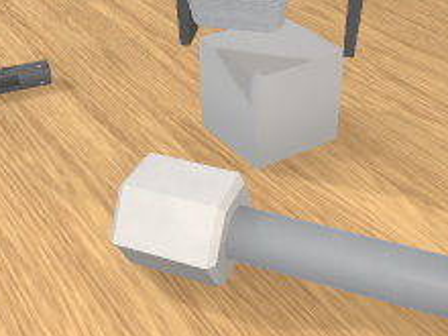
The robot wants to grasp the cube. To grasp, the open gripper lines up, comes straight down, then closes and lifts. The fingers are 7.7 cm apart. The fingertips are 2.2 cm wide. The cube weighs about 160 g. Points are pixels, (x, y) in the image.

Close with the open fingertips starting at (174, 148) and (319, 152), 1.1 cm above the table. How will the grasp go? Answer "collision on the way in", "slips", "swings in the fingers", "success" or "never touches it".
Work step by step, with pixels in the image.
Way in: clear.
The fingers overlap it by 4.5 cm from their tips.
They meet a corner or a slope.
That's too steep for friction to hold.
Answer: slips
